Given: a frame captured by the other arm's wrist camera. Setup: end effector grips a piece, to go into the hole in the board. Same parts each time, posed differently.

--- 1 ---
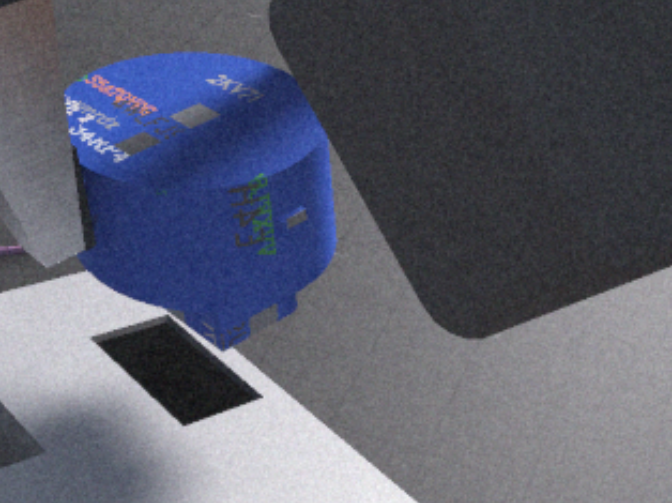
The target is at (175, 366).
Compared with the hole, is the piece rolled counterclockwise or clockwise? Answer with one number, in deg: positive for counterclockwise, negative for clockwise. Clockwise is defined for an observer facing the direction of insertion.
0
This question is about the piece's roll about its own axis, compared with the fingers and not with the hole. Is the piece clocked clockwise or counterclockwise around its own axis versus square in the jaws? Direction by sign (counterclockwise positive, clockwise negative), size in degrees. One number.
0
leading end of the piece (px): (210, 298)
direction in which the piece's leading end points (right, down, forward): [0.09, 0.77, 0.63]

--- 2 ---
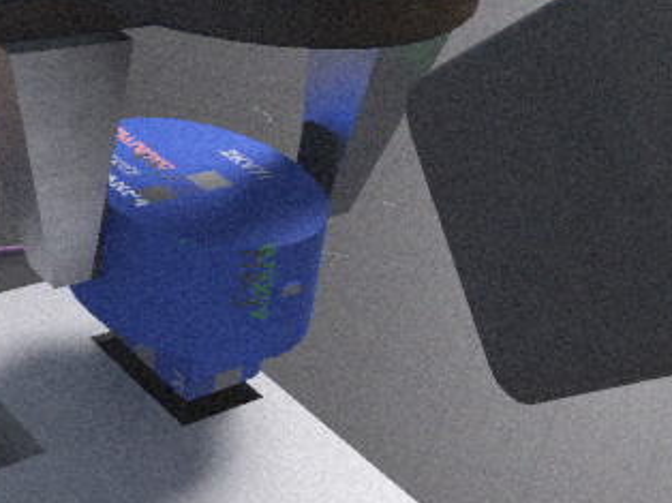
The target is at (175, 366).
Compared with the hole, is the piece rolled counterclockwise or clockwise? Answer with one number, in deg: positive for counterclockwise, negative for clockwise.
0
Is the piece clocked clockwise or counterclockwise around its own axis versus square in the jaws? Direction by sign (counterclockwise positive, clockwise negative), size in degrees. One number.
0
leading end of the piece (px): (177, 350)
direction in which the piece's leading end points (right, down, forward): [-0.14, 0.81, 0.56]

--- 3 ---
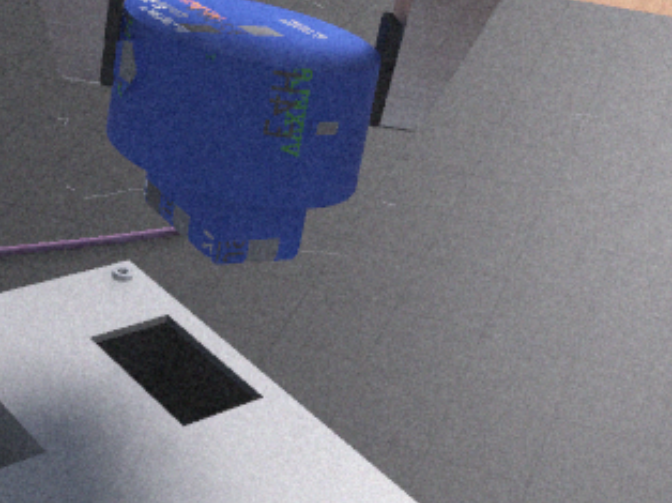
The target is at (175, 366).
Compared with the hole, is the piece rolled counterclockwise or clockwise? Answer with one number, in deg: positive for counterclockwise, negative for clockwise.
-10
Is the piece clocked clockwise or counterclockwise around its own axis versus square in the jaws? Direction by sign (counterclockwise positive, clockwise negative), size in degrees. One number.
+26
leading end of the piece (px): (217, 230)
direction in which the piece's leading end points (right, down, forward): [-0.17, 0.87, 0.46]

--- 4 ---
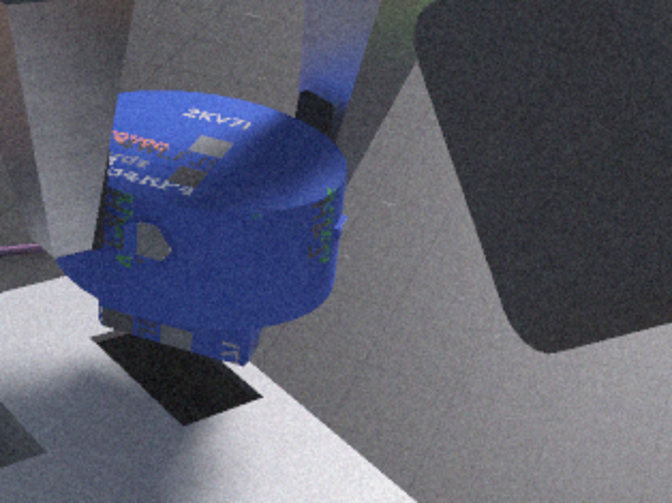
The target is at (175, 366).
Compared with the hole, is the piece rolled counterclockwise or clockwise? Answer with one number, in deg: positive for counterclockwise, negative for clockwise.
+32
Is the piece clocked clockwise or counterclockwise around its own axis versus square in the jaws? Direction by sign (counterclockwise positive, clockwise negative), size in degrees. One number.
+32
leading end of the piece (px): (188, 323)
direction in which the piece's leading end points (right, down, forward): [-0.08, 0.79, 0.61]

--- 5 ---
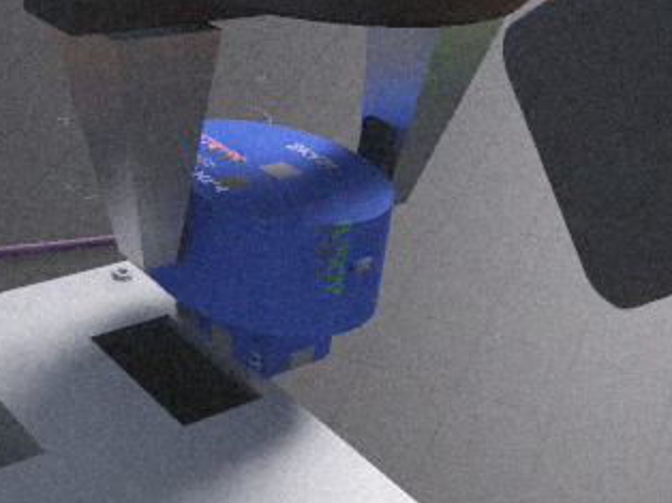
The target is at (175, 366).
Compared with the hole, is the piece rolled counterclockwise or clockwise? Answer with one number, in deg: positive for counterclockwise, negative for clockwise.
0
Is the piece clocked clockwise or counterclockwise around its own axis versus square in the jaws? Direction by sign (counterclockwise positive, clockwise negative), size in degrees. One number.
0
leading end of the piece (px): (249, 336)
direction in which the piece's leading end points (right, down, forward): [-0.11, 0.84, 0.52]

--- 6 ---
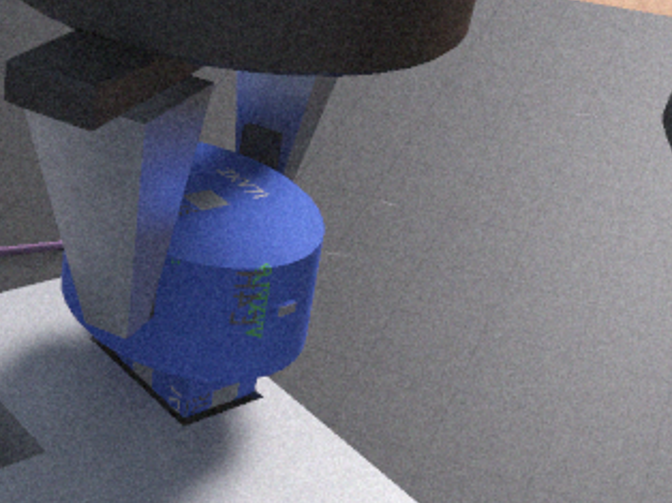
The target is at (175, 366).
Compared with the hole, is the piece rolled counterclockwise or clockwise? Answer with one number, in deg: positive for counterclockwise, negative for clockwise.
0
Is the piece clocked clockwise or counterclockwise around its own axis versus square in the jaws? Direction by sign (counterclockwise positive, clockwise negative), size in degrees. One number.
-26
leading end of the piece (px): (174, 366)
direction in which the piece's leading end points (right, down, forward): [-0.14, 0.81, 0.56]
